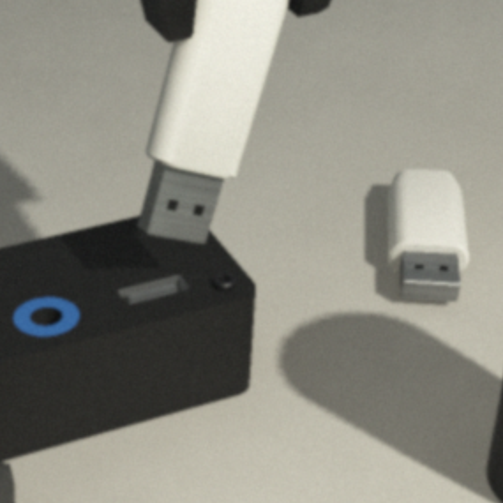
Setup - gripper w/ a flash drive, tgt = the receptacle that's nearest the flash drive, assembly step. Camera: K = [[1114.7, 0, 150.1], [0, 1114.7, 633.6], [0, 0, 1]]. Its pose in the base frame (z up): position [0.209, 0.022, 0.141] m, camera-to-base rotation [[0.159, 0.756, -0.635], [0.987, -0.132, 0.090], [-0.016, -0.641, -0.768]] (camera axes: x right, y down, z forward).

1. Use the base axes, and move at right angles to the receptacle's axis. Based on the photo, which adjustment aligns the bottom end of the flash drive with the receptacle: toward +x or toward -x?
-x
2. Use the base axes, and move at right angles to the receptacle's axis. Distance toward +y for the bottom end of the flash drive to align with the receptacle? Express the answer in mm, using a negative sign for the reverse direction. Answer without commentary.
-3.0
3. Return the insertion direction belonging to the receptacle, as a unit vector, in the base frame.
[0.00, 0.00, -1.00]
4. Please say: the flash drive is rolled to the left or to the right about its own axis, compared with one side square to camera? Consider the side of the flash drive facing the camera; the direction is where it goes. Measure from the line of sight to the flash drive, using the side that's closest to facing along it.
right
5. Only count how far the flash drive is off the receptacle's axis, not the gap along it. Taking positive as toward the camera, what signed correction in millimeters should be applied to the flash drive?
-1.0 mm
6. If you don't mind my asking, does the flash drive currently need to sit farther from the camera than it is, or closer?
farther
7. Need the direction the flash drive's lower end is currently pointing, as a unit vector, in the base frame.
[0.25, -0.33, -0.91]
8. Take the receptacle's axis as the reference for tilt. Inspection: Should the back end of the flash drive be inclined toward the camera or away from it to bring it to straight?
The back end should be inclined 18.1° toward the camera.
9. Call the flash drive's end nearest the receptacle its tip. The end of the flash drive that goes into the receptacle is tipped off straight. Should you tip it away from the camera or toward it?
away
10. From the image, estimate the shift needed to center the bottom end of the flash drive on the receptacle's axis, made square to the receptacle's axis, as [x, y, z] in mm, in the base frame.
[-1.5, -3.0, 0.0]
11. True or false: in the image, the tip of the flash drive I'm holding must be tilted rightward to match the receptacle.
True
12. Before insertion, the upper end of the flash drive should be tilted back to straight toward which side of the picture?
Left
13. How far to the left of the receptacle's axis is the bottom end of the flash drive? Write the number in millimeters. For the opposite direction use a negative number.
-3.2
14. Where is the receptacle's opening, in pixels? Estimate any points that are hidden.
(154, 289)
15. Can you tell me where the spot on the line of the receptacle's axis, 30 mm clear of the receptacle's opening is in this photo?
(151, 130)
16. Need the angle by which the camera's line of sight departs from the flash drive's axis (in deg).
78.2
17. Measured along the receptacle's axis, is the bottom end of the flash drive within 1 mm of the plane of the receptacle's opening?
no
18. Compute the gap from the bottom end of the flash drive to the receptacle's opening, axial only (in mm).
11.4
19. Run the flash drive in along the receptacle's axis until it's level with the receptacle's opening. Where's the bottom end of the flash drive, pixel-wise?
(171, 292)
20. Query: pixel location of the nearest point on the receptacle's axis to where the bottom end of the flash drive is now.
(153, 233)
